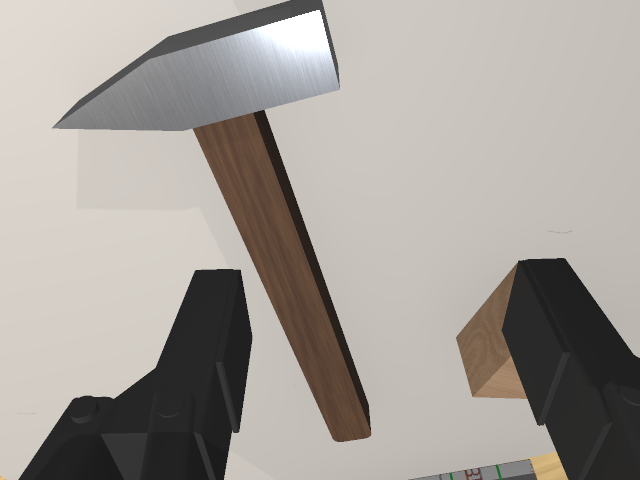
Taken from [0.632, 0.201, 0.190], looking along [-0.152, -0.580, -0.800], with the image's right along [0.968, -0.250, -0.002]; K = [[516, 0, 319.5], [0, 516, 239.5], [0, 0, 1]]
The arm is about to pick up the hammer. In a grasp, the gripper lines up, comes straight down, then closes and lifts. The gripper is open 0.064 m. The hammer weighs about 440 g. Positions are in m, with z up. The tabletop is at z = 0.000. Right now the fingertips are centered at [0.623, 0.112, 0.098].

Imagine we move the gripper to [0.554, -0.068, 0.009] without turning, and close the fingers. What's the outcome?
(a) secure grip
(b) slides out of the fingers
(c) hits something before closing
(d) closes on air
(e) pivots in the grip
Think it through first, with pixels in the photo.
Open fingertips: [255, 430] and [360, 428]
Their height above the table: 0.009 m
Way in: a finger hits the hammer at [364, 438].
Answer: c

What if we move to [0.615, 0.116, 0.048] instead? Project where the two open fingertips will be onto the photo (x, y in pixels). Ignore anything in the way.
[238, 193] and [438, 186]

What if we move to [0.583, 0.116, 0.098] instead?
[90, 322] and [342, 314]

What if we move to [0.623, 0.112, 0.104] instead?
[244, 322] and [516, 314]

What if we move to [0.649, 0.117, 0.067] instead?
[341, 200] and [572, 192]
